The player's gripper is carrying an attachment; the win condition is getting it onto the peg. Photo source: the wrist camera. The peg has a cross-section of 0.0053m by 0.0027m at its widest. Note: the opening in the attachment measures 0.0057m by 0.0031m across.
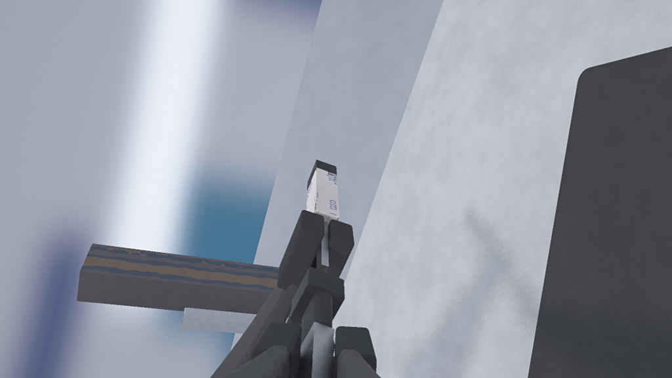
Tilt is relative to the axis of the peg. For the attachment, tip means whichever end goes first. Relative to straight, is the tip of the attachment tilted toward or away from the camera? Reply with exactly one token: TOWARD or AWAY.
AWAY

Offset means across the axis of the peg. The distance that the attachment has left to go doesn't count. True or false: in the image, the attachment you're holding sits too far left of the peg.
True

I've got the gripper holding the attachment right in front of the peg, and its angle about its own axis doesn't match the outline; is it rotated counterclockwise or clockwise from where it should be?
It's rotated 4° clockwise from where it should be.

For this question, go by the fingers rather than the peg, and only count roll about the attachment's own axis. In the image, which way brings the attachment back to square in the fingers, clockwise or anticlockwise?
anticlockwise
